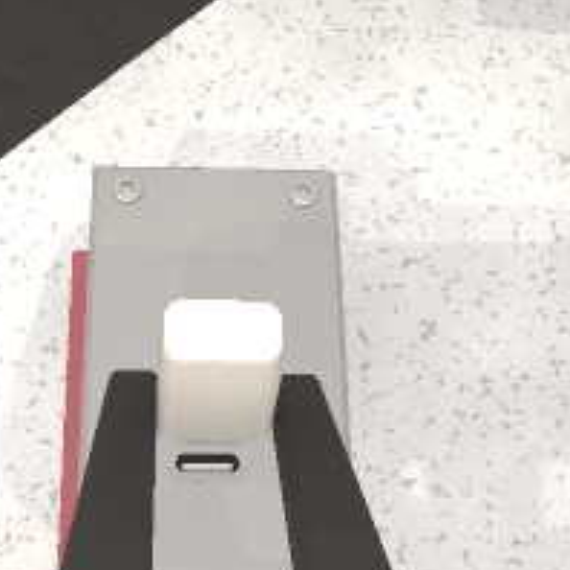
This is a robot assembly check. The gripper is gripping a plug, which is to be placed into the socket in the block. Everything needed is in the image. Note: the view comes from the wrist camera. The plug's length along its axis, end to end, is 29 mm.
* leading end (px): x=211, y=436
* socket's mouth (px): x=207, y=463
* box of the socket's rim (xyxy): [175, 453, 239, 473]
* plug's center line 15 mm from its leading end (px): x=217, y=385
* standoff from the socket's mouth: 15.1 mm
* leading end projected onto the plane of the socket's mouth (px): x=206, y=481
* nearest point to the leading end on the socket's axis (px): x=212, y=417

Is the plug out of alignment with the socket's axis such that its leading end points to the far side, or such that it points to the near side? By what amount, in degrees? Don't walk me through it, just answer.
0°

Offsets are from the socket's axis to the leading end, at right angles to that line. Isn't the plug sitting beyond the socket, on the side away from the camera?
No

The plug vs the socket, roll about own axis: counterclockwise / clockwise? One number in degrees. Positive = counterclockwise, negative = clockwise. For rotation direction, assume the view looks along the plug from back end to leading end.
-1

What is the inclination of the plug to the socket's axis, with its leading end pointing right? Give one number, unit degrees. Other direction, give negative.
0
